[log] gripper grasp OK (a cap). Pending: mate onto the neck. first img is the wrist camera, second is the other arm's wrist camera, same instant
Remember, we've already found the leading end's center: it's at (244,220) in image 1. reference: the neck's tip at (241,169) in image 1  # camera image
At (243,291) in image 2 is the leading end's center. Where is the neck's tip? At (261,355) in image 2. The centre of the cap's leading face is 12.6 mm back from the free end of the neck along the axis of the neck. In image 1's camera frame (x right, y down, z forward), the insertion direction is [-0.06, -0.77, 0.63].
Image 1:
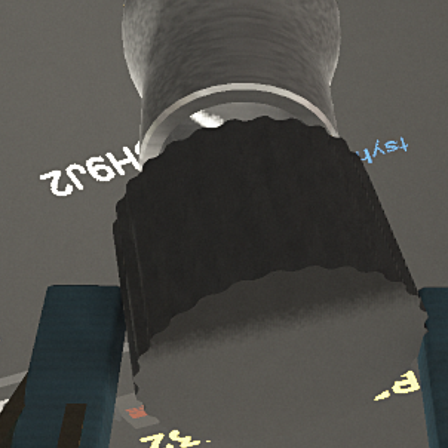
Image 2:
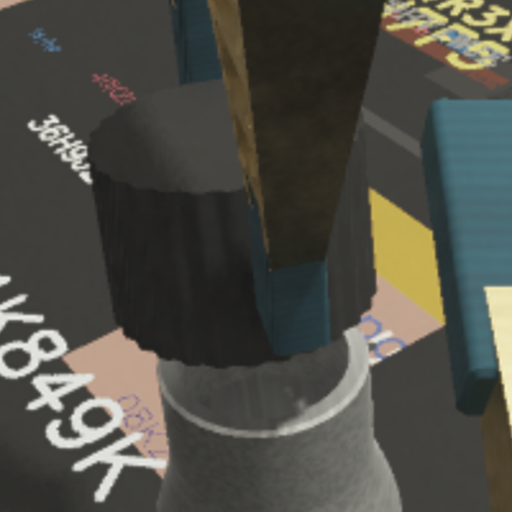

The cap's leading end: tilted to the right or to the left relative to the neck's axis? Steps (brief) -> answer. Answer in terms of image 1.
Leading end at (244,220)
20 mm back along its center line: (274,330)
If it were straight, that would be at (251,332)
The difference has a component of 22.9 px to the right
At about 7.75 px/mm, that's 22.9 / 7.75 = 3.0 mm
Its rear end leans asin(3.0 / 20) = 9° that way, so its leading end points to the left
So: Left

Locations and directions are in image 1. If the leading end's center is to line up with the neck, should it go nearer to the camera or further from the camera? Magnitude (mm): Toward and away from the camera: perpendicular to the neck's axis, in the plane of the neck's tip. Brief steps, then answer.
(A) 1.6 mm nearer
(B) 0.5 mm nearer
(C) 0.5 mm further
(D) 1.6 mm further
Image 1: leading end at (244,220), neck at (241,169)
Image 2: leading end at (243,291), neck at (261,355)
Let g be the gap along the axis, d the offset away from image 1's camera, and s the offset to the right in image 1
s ≈ 0.0 mm
In image 1 it looks 7.3 mm out along the axis: 0.67 g + 0.74 d = 7.3
In image 2 it looks -1.6 mm across the axis (right is positive): 0.98 d - 0.2 s = -1.6
Solving: g = 12.7 mm, d = -1.6 mm
So: D
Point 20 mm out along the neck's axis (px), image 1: (247,266)
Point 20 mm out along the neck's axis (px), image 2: (250,247)
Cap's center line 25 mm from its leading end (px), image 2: (224,131)
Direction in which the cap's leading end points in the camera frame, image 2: [0.13, 0.92, 0.38]
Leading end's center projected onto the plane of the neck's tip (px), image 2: (251,357)
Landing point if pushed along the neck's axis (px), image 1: (240,161)
